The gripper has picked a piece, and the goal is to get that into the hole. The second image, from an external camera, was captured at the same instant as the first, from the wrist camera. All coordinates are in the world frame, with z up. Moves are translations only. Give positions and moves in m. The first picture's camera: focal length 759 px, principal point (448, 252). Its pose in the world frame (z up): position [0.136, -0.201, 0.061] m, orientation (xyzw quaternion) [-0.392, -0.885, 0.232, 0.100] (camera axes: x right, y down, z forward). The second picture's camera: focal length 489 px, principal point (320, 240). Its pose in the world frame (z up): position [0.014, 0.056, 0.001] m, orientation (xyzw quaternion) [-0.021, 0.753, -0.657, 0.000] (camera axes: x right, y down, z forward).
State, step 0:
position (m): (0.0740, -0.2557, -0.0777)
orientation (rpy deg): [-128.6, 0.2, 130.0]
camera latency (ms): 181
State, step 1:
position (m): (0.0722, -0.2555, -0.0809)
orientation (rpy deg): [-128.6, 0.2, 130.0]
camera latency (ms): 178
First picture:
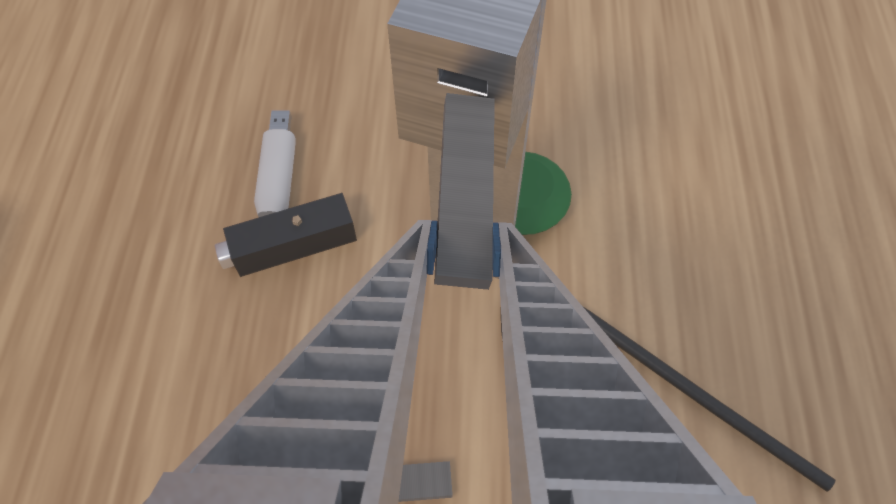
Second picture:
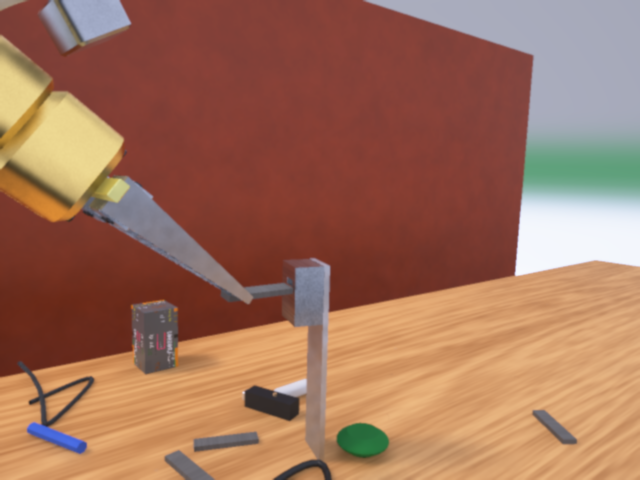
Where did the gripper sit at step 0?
(0.0740, -0.2557, -0.0777)
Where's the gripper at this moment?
(0.0722, -0.2555, -0.0809)
